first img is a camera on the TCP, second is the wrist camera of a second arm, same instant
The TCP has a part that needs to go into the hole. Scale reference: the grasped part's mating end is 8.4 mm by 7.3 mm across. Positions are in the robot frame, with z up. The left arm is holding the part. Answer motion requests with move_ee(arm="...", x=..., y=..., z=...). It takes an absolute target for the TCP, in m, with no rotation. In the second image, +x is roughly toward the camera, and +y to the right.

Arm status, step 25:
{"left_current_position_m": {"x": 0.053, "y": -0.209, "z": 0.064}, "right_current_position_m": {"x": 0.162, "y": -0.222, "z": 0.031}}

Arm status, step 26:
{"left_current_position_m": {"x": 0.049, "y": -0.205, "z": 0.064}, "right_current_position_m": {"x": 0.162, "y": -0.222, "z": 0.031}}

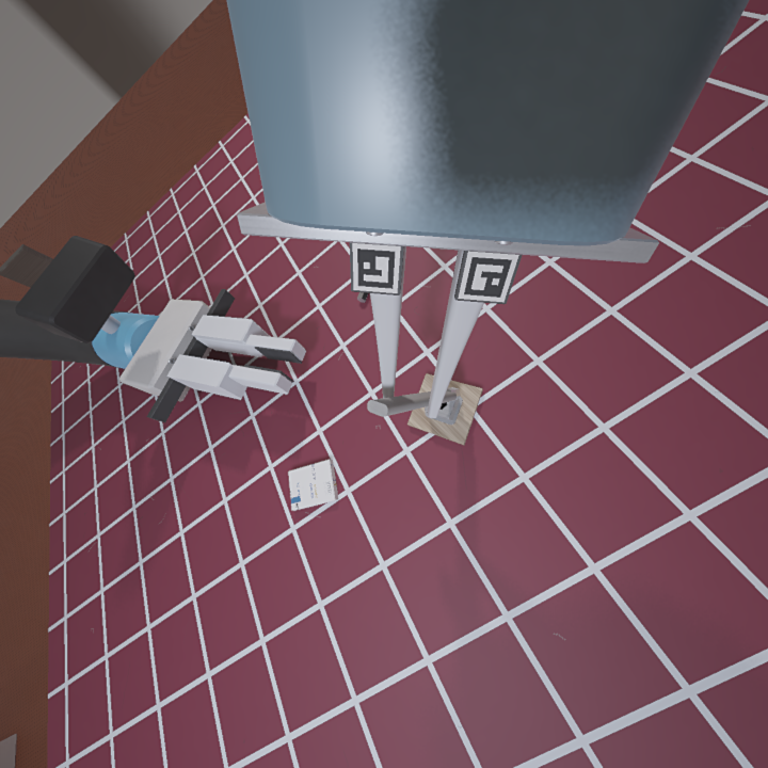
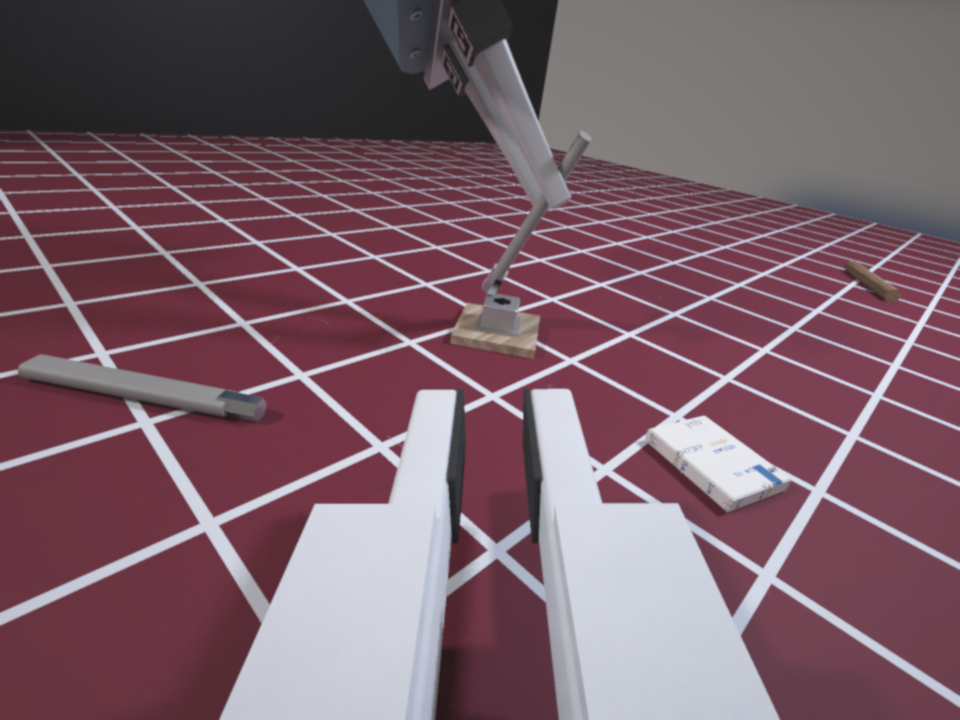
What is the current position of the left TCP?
{"x": 0.049, "y": -0.205, "z": 0.064}
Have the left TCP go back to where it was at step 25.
move_ee(arm="left", x=0.053, y=-0.209, z=0.064)
